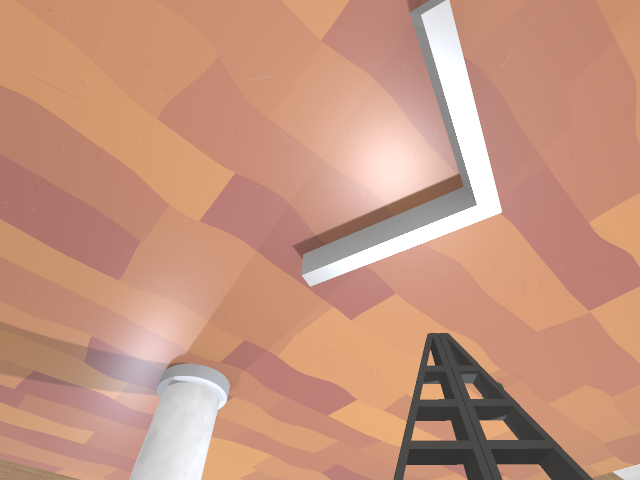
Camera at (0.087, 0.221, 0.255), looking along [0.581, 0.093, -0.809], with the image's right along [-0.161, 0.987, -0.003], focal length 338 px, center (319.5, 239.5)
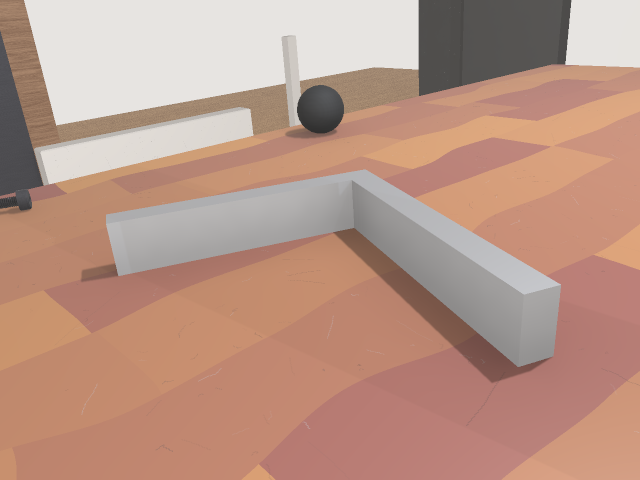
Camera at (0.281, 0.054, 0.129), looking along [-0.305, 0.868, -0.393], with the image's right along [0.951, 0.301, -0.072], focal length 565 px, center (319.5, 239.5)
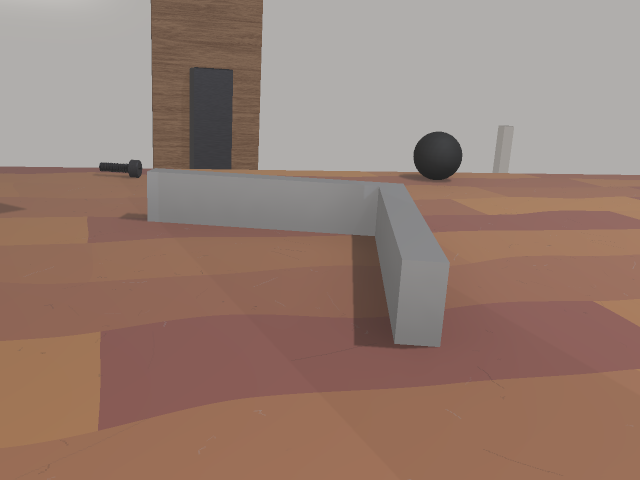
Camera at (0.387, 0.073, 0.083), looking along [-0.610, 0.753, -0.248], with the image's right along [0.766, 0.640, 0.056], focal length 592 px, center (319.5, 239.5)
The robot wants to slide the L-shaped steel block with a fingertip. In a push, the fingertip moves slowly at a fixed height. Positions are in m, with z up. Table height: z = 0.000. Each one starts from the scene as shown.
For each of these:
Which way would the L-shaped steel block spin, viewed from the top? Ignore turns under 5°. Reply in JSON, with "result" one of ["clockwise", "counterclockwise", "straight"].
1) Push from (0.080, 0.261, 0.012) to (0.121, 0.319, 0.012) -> {"result": "clockwise"}
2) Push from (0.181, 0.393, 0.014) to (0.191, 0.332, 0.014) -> {"result": "straight"}
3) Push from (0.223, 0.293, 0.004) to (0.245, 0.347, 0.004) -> {"result": "counterclockwise"}
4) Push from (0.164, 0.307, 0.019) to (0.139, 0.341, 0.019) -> {"result": "clockwise"}
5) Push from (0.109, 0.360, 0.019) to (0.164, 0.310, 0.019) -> {"result": "counterclockwise"}
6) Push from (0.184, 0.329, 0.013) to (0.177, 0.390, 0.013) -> {"result": "clockwise"}
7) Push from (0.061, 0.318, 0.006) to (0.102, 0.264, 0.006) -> {"result": "counterclockwise"}
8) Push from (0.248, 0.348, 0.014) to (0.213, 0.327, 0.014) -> {"result": "straight"}
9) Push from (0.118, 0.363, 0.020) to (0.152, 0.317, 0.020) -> {"result": "counterclockwise"}
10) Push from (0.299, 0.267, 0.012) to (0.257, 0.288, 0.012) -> {"result": "clockwise"}
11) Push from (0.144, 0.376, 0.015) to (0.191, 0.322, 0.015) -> {"result": "straight"}
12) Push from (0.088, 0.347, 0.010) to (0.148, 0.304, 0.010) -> {"result": "counterclockwise"}
